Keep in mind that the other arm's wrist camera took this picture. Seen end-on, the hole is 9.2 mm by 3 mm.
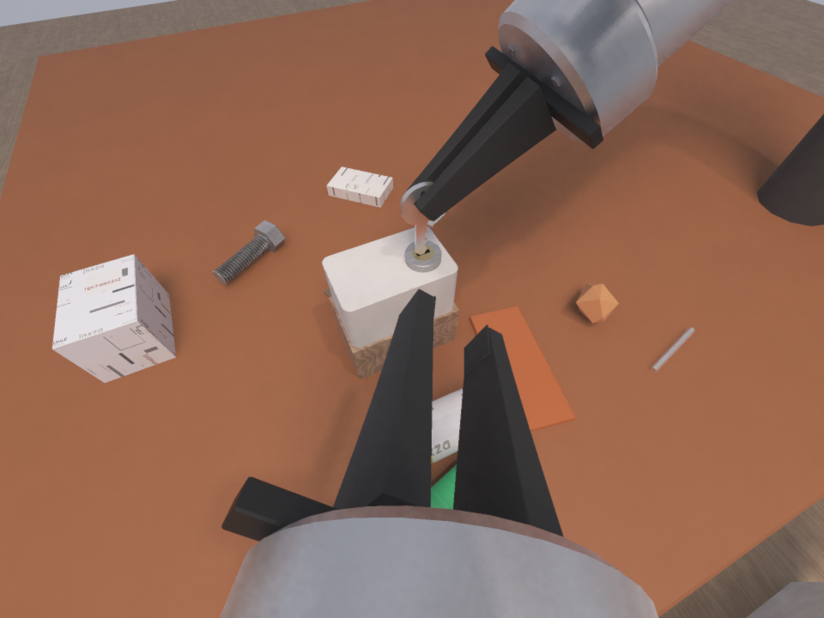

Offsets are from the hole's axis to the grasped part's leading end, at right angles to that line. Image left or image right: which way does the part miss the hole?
Image left
